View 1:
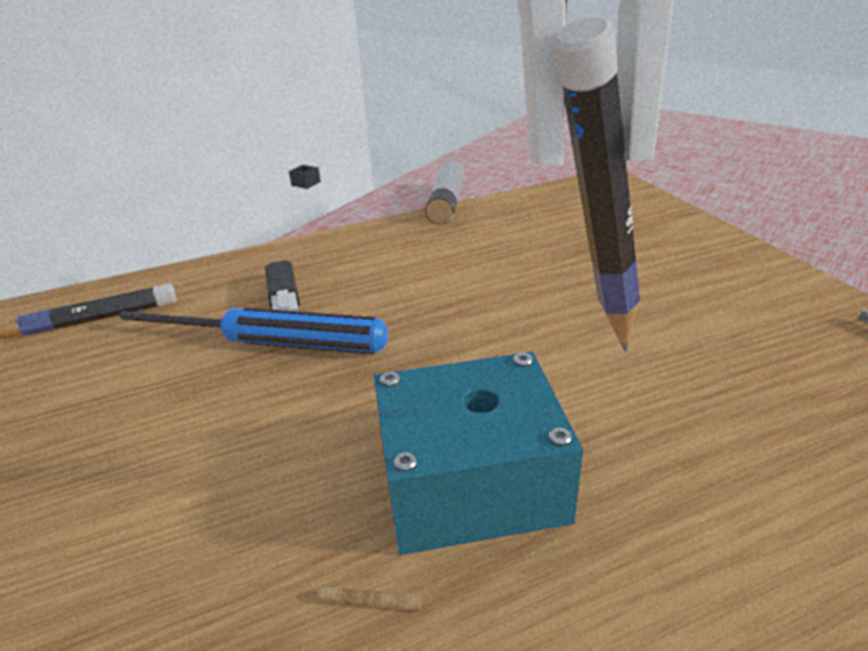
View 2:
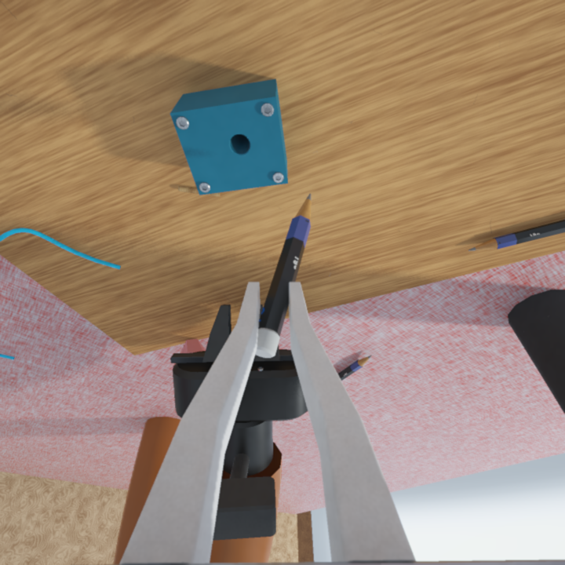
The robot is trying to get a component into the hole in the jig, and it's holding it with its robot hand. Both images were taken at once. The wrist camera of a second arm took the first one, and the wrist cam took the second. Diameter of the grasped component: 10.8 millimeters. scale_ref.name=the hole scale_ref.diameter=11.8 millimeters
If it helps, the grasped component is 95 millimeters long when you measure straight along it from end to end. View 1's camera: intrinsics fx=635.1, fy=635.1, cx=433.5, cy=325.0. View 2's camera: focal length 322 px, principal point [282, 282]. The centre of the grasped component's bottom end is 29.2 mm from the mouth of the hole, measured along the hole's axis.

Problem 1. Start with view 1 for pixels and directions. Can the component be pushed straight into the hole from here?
Not yet. Swing the component's rear end 12° to the right and 16° away from the viewer, pivoting on its leading end. Move the component 4.3 cm to the left and 0.6 cm away from the viewer. Then push it straight in.
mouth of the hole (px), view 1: [480, 400]
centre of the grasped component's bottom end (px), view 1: [625, 350]
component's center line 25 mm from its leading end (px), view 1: [617, 291]
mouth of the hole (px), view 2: [239, 144]
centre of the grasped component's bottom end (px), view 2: [310, 194]
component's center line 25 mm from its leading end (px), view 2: [300, 227]
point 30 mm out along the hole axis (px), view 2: [235, 168]
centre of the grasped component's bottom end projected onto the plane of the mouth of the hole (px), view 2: [306, 169]
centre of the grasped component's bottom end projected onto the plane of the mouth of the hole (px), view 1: [614, 425]

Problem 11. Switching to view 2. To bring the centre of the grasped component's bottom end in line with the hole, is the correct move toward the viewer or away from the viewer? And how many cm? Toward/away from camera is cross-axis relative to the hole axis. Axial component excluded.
1.4 cm toward

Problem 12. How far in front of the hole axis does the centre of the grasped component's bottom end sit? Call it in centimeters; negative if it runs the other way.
-1.4
